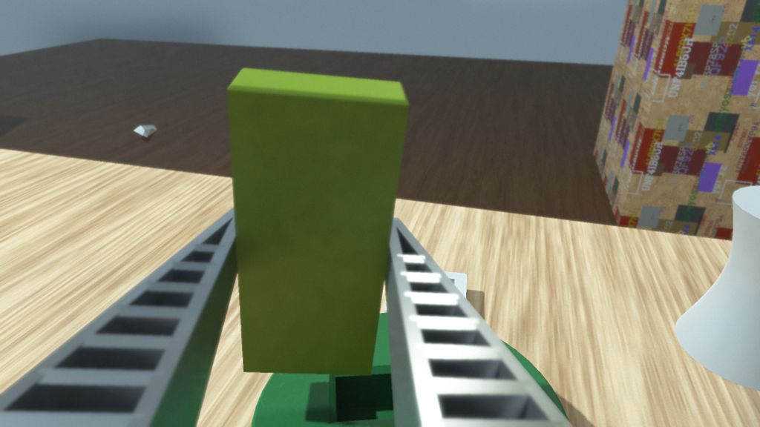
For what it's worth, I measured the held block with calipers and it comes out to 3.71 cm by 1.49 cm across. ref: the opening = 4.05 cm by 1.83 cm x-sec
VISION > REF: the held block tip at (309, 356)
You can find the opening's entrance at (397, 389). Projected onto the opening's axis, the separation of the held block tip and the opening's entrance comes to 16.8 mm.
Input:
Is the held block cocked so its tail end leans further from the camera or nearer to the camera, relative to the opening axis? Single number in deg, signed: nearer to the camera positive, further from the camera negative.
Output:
3
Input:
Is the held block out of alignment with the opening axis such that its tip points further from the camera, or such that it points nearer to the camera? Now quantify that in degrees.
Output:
3° further
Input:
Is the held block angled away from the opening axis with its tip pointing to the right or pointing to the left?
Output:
left
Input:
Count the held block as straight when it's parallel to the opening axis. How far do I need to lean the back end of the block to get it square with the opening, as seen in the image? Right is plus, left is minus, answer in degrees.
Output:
-6°
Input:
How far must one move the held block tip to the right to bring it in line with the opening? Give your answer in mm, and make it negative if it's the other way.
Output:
27.3
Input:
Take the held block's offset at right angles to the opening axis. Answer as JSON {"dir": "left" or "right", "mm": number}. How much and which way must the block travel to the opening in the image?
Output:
{"dir": "right", "mm": 27.3}
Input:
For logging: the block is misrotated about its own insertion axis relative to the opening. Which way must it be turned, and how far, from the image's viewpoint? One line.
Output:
counterclockwise 2 degrees
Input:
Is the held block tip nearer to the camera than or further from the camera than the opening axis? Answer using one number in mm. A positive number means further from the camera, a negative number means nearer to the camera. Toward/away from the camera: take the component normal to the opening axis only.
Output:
-0.3
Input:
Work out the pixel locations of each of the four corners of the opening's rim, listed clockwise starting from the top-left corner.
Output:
(334, 372), (451, 365), (464, 408), (335, 417)
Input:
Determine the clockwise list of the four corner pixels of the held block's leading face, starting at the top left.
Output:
(254, 338), (366, 341), (368, 375), (246, 372)
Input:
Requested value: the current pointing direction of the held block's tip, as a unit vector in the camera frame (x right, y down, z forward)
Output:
[-0.11, 0.85, 0.51]
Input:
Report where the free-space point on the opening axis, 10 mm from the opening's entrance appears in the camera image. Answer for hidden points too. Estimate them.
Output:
(397, 367)
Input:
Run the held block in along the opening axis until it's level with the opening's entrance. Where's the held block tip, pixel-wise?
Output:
(312, 394)
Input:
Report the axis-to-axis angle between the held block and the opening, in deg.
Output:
7
